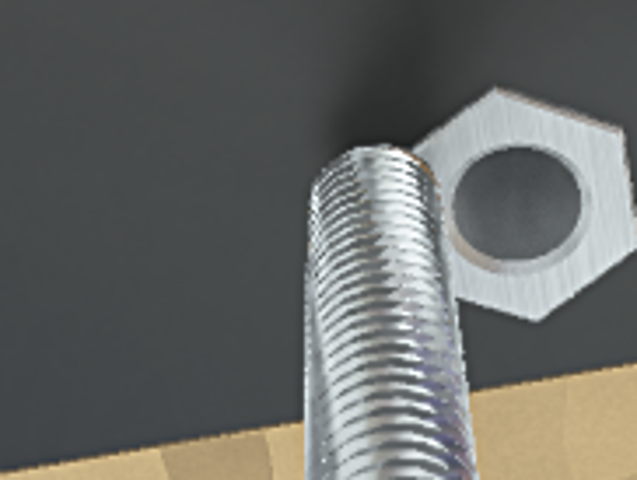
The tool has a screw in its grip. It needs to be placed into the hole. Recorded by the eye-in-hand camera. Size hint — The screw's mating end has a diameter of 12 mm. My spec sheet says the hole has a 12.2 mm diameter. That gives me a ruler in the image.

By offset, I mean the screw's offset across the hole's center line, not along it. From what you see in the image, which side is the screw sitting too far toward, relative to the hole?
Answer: The left
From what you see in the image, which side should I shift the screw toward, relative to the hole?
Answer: The right
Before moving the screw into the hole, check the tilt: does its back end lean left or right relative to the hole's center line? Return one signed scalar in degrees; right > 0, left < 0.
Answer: 5.7
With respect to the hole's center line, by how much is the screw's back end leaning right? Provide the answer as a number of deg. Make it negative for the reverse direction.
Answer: 5.7
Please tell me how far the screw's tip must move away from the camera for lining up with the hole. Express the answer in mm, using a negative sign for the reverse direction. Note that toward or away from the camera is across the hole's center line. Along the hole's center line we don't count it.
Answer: 3.1
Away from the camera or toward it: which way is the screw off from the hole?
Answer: toward
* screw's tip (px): (374, 200)
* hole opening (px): (517, 210)
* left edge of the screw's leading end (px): (309, 201)
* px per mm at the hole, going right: 10.7
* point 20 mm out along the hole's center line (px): (518, 330)
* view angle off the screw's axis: 29.2°
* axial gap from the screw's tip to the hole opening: 4.6 mm
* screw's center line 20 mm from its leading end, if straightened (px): (356, 325)
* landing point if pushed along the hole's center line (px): (378, 175)
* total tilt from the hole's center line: 5.7°
